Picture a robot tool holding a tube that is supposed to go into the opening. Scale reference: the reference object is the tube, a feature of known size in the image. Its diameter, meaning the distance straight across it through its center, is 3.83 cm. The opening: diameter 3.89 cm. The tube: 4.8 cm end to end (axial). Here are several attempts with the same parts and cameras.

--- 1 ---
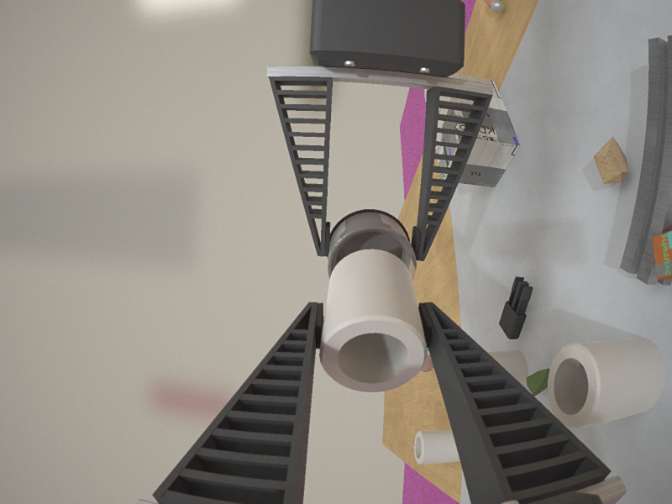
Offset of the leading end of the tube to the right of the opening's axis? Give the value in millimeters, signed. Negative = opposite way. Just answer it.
-2.4
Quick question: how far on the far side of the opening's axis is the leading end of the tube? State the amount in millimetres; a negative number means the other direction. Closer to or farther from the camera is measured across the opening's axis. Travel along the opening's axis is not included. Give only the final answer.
-0.7

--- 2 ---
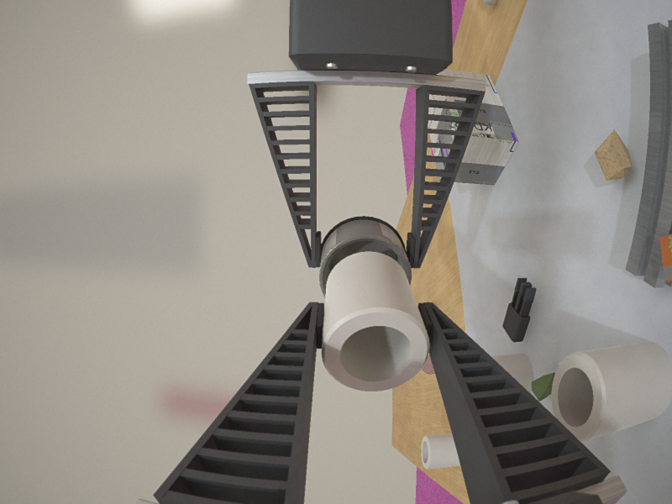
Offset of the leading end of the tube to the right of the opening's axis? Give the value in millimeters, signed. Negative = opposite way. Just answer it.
0.0
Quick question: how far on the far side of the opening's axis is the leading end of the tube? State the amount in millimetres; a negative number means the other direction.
0.0

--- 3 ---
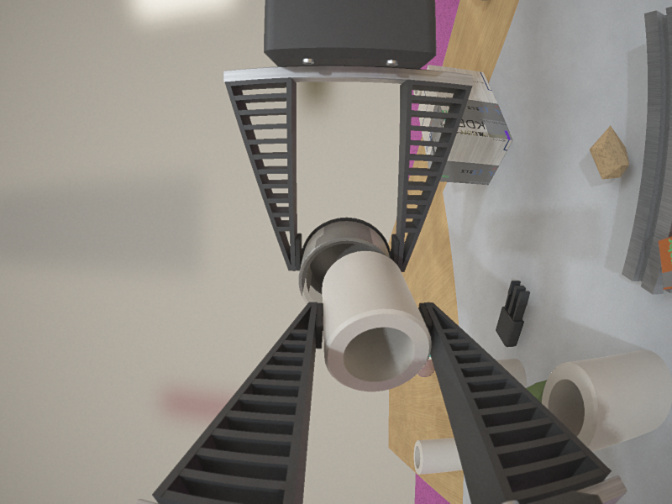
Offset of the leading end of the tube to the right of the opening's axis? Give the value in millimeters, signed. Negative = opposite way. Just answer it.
7.5
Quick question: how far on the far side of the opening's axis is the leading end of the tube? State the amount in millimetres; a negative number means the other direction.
1.5

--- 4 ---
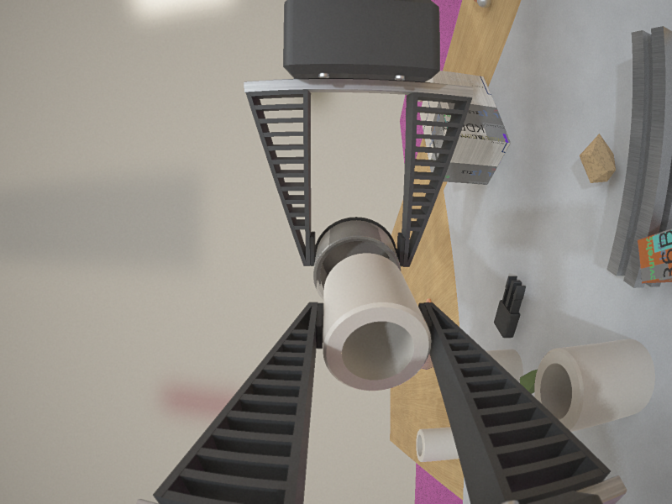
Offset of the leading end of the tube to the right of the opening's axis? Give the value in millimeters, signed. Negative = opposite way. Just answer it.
2.9
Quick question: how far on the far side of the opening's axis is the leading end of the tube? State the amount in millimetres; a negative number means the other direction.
-2.2

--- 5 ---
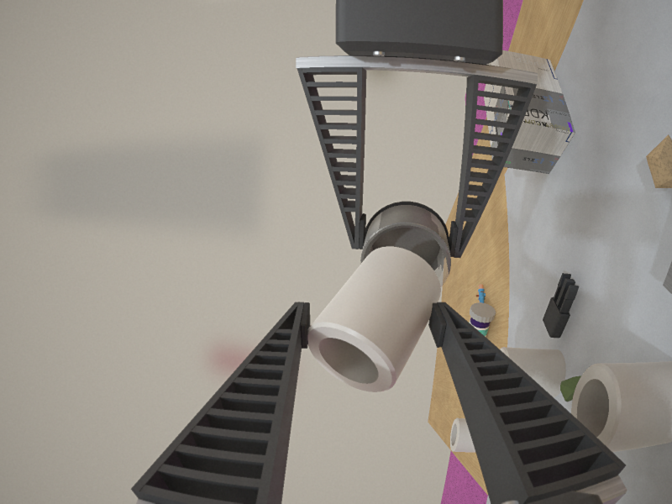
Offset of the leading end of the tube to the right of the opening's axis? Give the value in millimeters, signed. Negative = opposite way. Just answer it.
-2.0
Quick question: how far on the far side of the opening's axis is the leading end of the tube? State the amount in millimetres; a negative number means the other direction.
-2.1

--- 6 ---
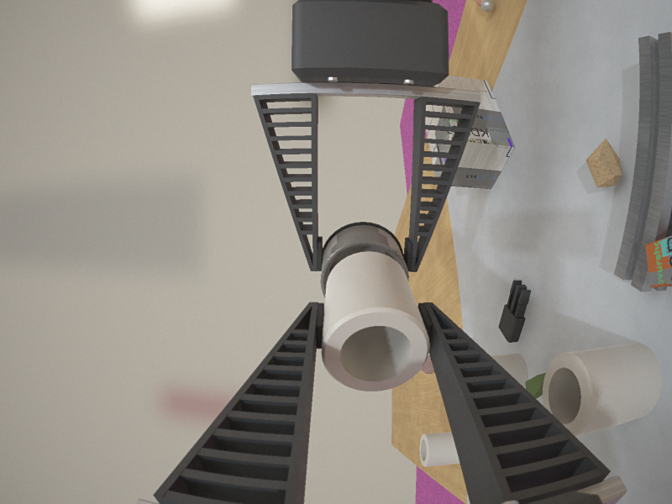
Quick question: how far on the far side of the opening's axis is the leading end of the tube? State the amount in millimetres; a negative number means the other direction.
-5.3

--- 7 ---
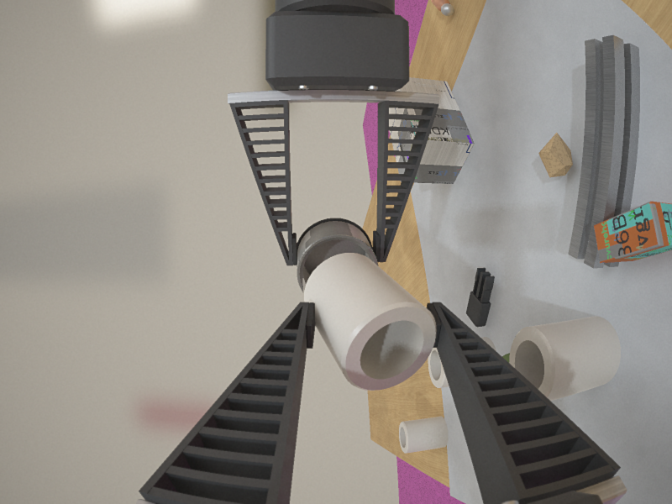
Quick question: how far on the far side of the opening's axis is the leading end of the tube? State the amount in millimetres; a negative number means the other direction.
-7.2

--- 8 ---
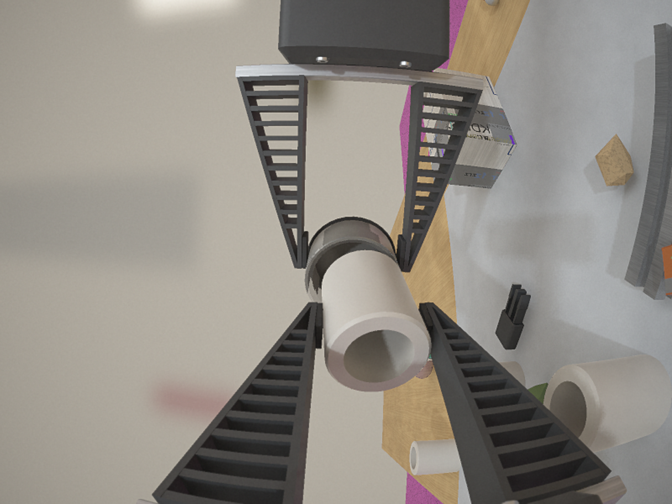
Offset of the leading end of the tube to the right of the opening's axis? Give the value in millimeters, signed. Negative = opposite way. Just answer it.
4.4
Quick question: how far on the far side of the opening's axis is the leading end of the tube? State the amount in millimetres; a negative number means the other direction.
1.0
